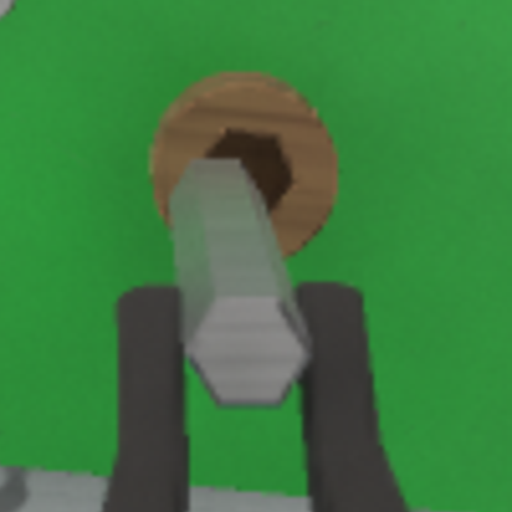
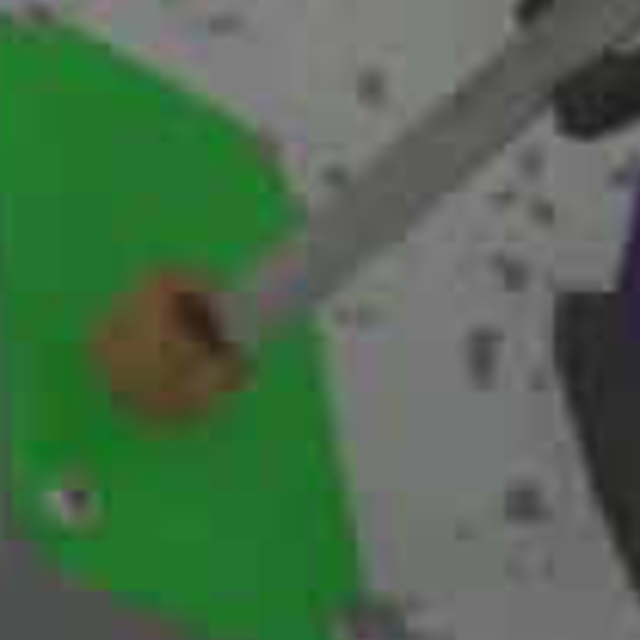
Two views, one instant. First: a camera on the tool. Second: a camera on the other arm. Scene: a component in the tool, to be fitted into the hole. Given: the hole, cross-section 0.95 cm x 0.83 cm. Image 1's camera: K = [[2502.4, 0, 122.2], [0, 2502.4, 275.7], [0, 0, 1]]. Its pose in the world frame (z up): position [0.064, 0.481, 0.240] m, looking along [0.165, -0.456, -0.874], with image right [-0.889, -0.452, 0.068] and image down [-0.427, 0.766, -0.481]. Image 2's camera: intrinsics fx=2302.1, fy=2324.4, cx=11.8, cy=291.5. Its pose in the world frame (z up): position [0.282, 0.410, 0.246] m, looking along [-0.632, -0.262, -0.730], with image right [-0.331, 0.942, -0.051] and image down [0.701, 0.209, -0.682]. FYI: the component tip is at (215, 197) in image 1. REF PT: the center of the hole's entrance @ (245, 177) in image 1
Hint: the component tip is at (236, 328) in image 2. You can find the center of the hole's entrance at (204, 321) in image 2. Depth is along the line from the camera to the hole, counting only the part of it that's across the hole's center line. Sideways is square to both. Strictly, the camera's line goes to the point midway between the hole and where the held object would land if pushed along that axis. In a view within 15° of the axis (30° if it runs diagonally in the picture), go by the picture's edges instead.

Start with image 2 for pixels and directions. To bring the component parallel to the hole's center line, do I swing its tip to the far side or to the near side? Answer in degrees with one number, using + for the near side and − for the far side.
0
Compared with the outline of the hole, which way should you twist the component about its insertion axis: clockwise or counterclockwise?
Twist it clockwise.
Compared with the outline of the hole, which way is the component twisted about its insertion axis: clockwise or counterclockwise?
It's twisted counterclockwise.
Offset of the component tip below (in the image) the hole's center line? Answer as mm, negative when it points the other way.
3
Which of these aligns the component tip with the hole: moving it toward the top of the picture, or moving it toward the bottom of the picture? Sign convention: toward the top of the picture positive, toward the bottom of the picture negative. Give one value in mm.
3
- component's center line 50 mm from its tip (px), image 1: (238, 302)
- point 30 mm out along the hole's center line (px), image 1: (262, 230)
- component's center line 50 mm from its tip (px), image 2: (535, 70)
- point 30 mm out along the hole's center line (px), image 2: (371, 175)
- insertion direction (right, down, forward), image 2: [-0.60, 0.57, 0.56]
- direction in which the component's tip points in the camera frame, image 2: [-0.60, 0.57, 0.56]
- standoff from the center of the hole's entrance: 4 mm
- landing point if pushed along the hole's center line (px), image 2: (217, 344)
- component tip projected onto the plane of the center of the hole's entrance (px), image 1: (214, 191)
